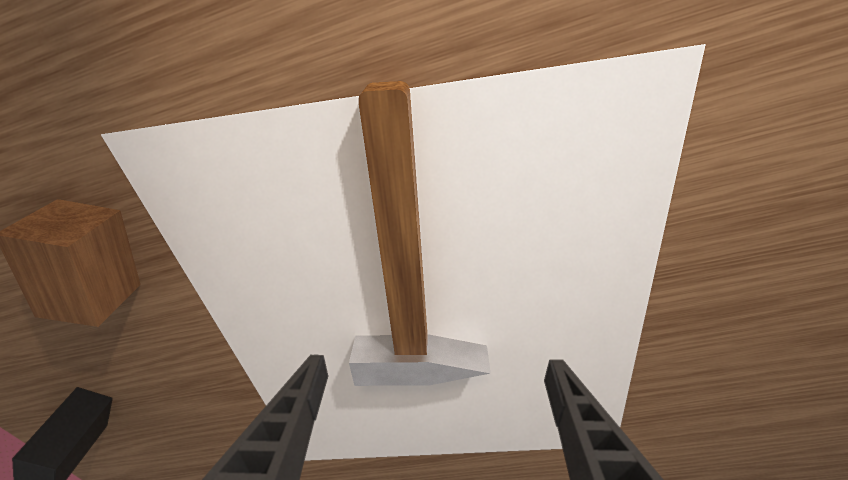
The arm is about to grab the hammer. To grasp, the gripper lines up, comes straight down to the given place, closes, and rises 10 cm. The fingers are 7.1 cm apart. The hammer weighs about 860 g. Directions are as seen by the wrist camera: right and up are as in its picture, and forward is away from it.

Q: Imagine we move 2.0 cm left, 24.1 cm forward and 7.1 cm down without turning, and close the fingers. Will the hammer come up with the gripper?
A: No

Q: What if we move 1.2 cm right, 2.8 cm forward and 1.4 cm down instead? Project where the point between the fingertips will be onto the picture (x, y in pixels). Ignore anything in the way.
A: (463, 381)

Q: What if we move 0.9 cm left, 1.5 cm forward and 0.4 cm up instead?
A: (410, 344)
